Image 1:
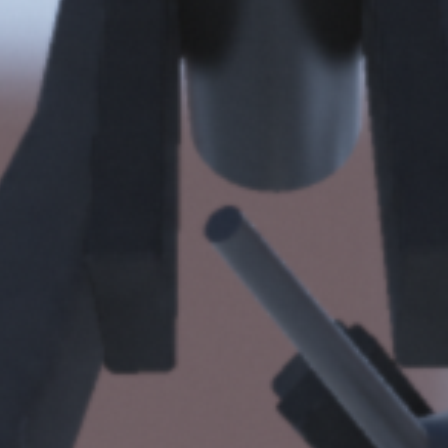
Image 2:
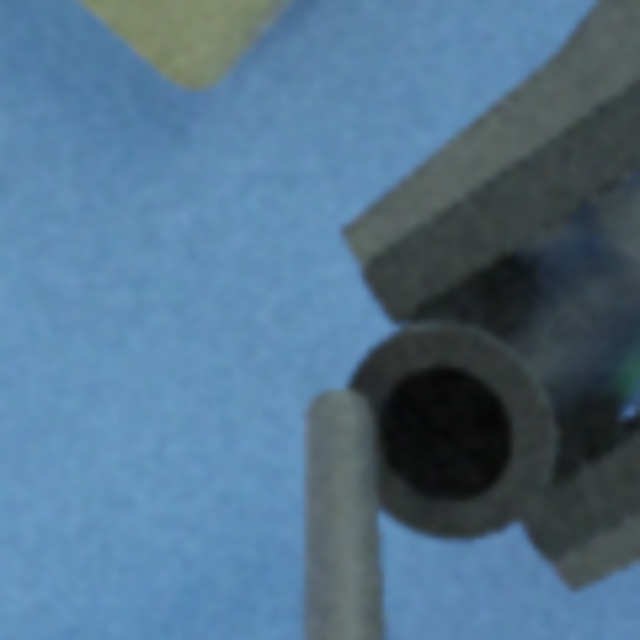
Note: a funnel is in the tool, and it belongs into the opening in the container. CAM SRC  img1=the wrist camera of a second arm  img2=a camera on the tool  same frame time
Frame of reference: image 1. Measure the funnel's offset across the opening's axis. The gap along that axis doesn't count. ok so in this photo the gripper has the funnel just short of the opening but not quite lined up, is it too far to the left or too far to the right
too far to the left
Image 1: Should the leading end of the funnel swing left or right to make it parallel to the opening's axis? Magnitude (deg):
26° right
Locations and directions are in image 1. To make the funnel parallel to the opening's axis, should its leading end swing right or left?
right
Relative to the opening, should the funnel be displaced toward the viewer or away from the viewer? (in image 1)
Away from the viewer
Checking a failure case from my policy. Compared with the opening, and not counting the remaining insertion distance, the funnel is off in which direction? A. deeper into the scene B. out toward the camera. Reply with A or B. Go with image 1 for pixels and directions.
B
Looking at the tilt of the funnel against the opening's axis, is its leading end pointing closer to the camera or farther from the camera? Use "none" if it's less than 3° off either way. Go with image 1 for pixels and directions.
farther
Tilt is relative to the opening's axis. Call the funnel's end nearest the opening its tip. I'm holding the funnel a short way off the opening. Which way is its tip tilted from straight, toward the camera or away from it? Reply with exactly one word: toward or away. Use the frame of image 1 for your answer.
away
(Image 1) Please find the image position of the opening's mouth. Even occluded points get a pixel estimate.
(274, 122)
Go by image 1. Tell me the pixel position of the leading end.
(222, 223)
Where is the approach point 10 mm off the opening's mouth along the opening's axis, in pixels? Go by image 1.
(276, 177)
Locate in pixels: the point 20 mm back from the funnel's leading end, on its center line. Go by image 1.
(303, 320)
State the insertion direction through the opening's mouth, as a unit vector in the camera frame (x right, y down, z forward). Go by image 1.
[-0.08, -0.74, -0.67]
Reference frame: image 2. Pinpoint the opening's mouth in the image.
(445, 434)
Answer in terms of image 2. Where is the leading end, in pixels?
(338, 416)
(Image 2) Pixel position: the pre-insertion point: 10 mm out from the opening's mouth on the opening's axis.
(404, 470)
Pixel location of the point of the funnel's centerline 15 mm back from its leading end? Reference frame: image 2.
(341, 536)
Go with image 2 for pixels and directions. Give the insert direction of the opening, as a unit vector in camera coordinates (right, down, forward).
[0.39, -0.36, 0.85]
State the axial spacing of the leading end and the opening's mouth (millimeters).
17
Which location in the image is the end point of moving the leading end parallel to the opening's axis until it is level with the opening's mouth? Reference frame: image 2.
(413, 359)
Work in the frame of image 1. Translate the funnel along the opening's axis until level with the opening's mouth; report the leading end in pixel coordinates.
(215, 133)
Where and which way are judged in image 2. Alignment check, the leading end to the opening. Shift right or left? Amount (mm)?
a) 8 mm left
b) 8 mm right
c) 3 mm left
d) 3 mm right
d
